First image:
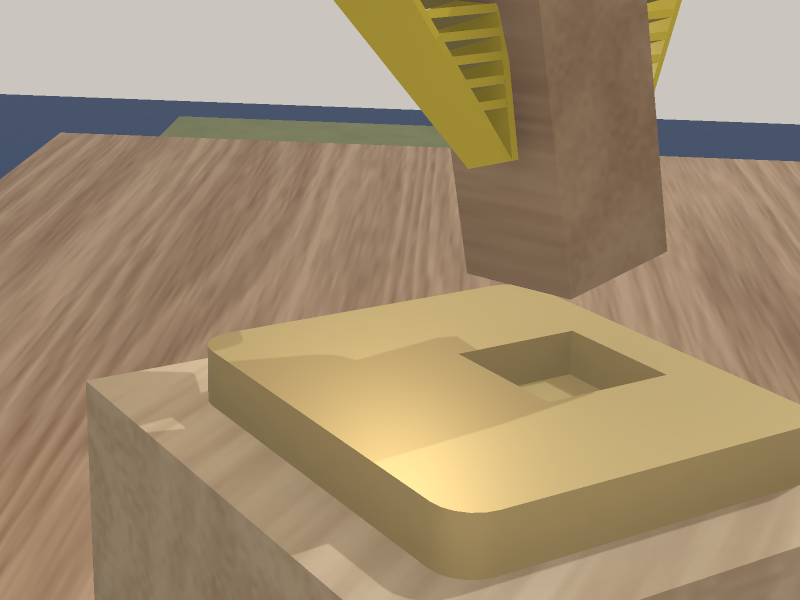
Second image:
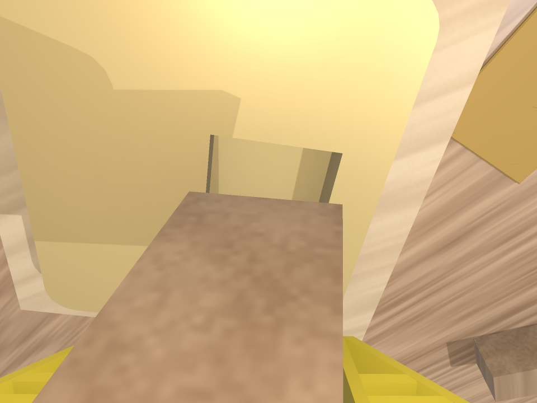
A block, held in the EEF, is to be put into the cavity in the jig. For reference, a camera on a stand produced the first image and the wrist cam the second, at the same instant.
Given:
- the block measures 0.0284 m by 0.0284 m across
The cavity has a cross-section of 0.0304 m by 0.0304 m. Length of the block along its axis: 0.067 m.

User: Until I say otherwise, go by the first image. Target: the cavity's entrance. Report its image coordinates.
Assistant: [561, 364]
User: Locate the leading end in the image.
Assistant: [566, 262]
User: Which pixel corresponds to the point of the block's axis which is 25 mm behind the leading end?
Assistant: [553, 143]
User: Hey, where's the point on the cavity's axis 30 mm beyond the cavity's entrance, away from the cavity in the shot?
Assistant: [570, 223]
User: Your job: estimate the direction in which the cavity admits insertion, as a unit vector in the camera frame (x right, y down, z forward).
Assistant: [-0.03, 0.95, 0.31]
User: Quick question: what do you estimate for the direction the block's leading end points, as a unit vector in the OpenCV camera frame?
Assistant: [0.14, 0.92, 0.36]
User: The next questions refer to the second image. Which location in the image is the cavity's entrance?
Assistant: [267, 199]
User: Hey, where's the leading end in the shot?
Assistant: [263, 259]
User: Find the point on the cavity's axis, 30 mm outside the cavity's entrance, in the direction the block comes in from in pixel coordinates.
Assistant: [266, 288]
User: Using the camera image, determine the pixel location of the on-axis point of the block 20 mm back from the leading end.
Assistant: [241, 337]
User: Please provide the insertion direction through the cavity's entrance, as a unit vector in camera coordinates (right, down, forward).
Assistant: [0.00, -0.54, 0.84]
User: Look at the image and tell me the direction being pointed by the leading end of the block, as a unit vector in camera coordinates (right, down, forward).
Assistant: [0.16, -0.47, 0.86]
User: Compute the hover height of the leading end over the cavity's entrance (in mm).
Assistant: 22
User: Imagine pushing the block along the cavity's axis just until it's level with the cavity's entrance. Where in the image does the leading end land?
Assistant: [265, 200]
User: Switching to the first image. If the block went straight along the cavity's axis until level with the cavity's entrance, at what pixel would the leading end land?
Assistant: [559, 365]
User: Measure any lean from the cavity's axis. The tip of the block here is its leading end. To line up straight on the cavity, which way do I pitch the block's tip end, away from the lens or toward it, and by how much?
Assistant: Toward the lens, 4.1°
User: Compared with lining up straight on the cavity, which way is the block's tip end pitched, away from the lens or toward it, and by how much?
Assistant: Away from the lens, 4.1°
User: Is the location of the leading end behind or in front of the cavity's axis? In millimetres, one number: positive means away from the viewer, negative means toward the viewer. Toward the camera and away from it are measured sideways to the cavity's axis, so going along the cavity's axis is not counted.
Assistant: -1
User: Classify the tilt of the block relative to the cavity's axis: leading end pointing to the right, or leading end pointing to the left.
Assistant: right
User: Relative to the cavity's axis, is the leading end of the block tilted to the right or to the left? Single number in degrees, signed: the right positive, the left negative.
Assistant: 9.1
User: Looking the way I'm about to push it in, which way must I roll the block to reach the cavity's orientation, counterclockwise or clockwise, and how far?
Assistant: Clockwise, 8.6°.
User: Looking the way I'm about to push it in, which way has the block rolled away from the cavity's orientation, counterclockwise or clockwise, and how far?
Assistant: Counterclockwise, 8.6°.
